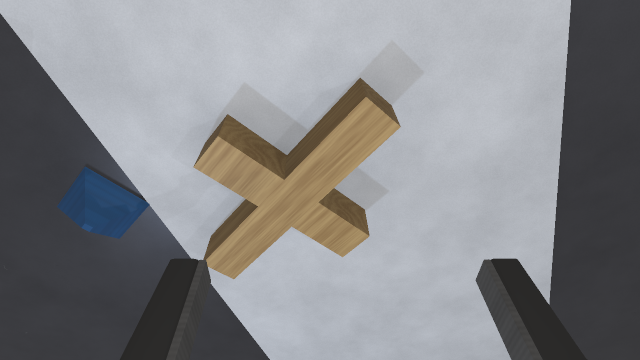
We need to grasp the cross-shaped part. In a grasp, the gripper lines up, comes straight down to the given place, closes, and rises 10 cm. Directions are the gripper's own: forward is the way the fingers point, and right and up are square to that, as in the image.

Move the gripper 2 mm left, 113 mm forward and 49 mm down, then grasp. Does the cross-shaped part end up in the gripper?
No.

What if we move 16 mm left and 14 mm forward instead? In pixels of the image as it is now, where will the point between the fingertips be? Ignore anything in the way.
[294, 235]
